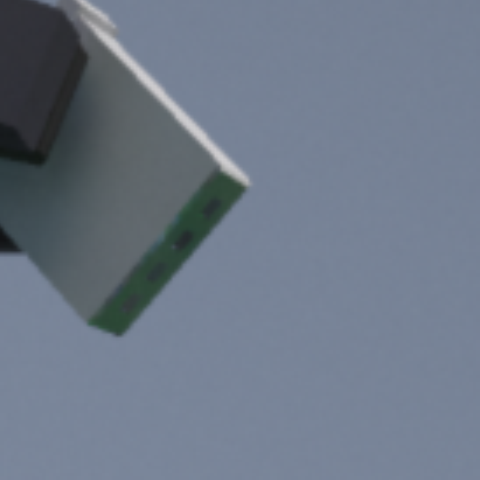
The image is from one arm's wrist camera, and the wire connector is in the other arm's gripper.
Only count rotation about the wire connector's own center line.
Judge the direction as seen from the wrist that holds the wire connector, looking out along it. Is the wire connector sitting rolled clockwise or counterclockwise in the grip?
Clockwise
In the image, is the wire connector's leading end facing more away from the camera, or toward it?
Toward
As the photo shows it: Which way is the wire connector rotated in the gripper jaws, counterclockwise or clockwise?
Counterclockwise
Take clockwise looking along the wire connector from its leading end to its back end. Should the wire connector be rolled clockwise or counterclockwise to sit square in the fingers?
Clockwise
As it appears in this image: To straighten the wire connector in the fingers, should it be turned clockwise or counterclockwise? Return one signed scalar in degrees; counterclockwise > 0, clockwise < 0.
-14
